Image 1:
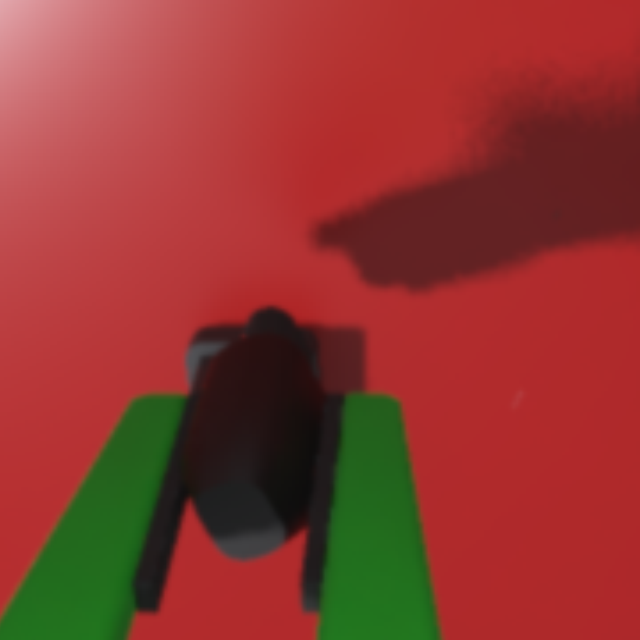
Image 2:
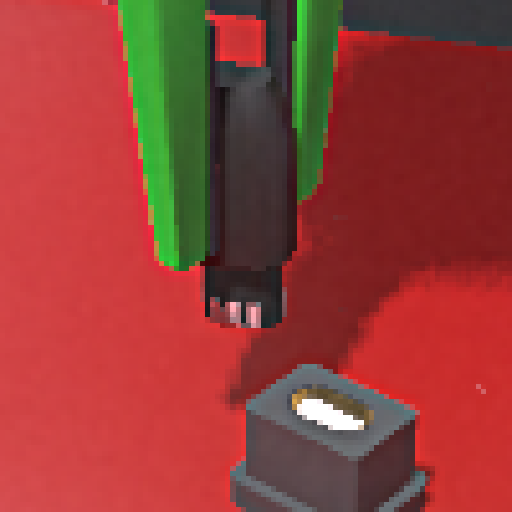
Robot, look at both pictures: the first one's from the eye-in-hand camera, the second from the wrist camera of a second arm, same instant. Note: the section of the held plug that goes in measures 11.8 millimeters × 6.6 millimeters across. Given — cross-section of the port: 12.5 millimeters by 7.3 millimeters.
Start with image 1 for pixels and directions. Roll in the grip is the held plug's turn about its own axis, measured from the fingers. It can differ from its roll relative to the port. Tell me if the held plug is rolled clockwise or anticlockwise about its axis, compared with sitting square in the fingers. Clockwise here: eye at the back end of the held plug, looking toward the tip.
anticlockwise

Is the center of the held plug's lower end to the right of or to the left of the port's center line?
right

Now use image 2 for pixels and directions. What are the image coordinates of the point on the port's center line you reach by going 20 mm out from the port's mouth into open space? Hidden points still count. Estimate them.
(335, 285)

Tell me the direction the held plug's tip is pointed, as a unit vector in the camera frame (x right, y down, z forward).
[0.02, 0.77, 0.64]

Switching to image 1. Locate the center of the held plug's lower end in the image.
(281, 344)

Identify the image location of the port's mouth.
(245, 460)

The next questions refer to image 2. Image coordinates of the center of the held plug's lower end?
(243, 315)

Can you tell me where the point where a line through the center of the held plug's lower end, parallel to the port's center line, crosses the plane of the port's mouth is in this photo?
(243, 335)

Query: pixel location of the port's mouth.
(331, 409)

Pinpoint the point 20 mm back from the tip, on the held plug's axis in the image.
(238, 191)

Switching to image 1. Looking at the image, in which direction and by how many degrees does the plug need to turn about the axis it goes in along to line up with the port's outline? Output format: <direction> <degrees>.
clockwise 23

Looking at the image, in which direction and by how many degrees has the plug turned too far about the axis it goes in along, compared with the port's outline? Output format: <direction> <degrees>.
counterclockwise 23

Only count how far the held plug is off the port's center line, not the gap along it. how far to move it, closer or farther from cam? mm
farther, 22.4 mm

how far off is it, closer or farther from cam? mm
closer, 22.4 mm

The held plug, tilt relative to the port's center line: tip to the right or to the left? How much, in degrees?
1° right

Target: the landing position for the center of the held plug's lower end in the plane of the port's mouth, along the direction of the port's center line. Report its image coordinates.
(283, 330)

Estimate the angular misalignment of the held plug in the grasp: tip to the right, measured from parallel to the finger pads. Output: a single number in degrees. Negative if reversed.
0
